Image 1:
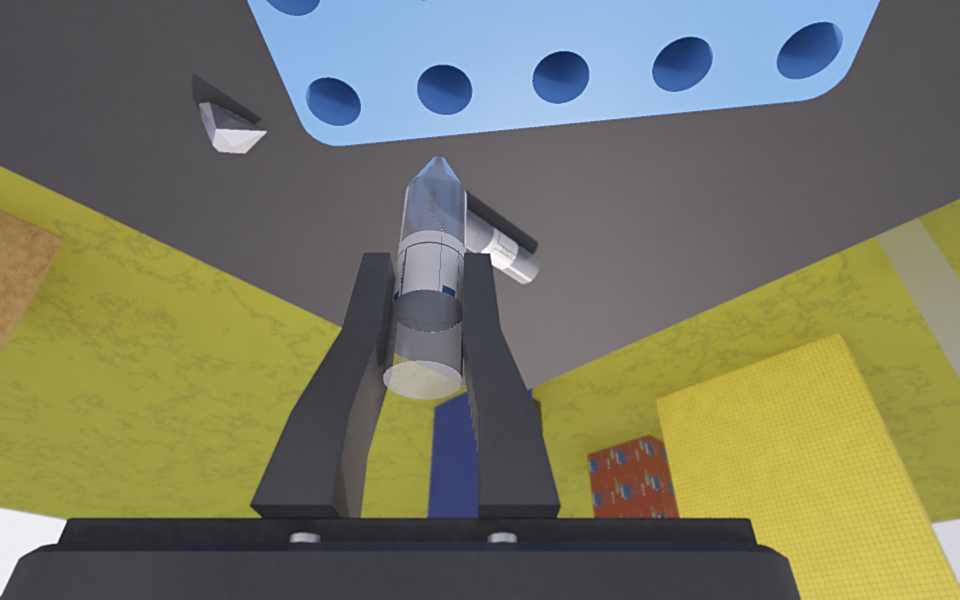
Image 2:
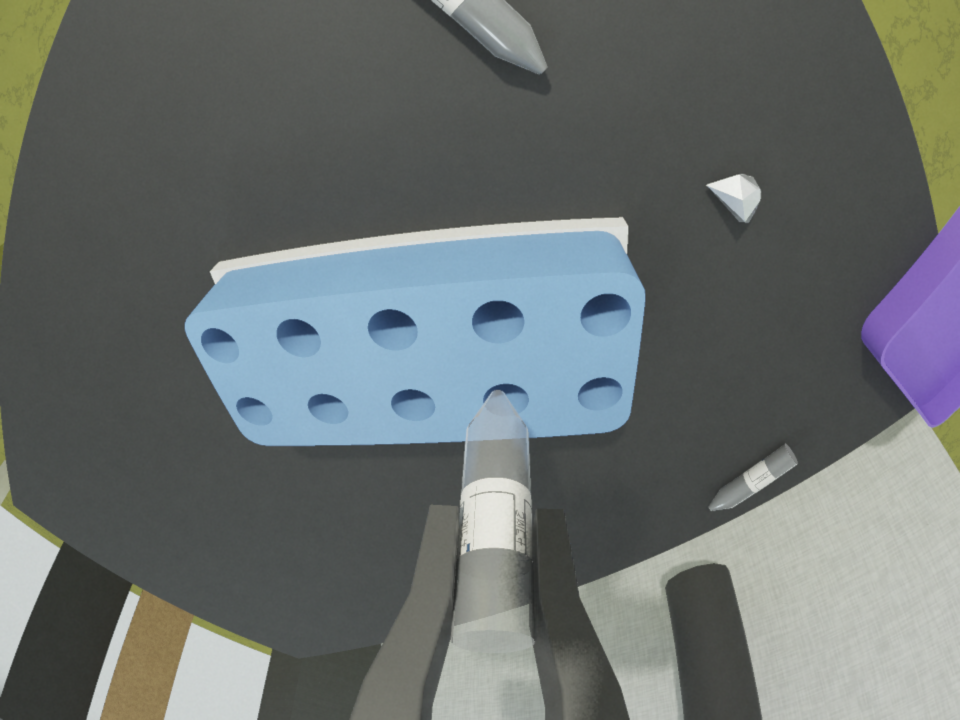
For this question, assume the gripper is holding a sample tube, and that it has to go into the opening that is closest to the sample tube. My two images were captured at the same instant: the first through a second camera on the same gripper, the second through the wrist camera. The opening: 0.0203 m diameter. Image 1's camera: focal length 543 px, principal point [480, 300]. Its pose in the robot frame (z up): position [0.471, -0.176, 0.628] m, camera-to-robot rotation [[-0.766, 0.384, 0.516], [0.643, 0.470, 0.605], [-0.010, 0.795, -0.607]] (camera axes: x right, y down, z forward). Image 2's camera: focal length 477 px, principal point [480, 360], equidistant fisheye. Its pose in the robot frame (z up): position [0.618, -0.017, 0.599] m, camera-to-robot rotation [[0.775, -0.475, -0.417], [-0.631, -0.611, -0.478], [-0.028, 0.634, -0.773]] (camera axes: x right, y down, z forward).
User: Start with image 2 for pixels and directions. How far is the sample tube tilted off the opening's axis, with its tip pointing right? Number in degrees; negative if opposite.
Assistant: +1

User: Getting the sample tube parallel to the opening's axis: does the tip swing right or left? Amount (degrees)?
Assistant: 1 deg left
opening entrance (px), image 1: [444, 90]
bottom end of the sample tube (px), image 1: [438, 162]
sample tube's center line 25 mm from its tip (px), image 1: [434, 217]
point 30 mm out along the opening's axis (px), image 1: [440, 141]
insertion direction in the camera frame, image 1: [0.01, -0.80, 0.61]
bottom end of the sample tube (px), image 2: [497, 395]
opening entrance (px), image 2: [498, 322]
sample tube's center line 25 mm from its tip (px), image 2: [496, 456]
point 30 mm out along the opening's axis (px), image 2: [498, 373]
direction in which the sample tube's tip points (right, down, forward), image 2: [0.04, -0.63, 0.77]
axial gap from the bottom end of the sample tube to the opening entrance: 41 mm
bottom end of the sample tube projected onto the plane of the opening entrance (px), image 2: [497, 322]
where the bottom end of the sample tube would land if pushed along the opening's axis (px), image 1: [445, 90]
